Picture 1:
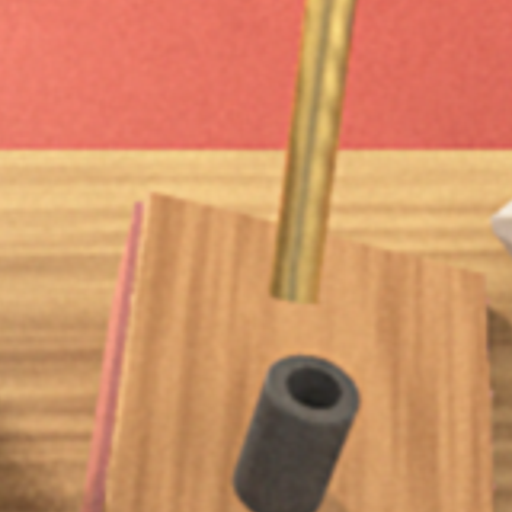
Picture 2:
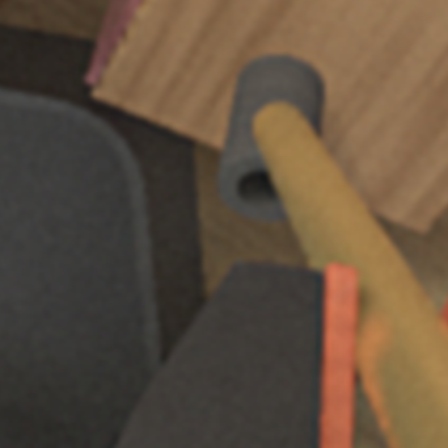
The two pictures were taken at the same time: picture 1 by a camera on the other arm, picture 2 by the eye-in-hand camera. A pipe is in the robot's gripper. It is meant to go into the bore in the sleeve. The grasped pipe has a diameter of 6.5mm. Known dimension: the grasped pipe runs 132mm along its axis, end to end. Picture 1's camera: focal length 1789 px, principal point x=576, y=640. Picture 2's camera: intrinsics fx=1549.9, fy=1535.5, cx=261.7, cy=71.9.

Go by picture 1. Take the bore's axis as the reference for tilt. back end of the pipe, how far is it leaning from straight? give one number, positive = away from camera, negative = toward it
+34.1°
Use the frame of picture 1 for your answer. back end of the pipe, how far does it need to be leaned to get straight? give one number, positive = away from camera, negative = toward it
-34.1°
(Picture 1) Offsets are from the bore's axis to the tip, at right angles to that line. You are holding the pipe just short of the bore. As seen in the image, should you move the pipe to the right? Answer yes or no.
Yes
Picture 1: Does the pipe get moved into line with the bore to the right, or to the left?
right
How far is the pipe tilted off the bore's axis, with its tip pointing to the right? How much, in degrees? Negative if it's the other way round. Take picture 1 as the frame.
11.5
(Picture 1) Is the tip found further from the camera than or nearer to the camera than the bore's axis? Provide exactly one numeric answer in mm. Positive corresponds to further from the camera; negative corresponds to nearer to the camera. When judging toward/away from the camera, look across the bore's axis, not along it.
12.0
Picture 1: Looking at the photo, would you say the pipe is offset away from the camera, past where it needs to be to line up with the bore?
Yes
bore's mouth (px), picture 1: x=313, y=388
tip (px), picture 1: x=292, y=299
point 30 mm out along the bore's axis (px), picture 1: x=377, y=214
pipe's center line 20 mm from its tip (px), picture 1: x=312, y=144
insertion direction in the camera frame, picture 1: [-0.35, 0.57, 0.74]
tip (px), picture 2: x=279, y=128
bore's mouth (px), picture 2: x=264, y=189
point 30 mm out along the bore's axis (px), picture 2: x=235, y=372
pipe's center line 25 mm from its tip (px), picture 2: x=299, y=164
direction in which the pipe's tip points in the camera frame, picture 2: [-0.07, -0.12, 0.99]
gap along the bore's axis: 2.4 mm
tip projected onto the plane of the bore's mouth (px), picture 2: x=281, y=115
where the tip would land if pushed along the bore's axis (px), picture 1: x=288, y=312
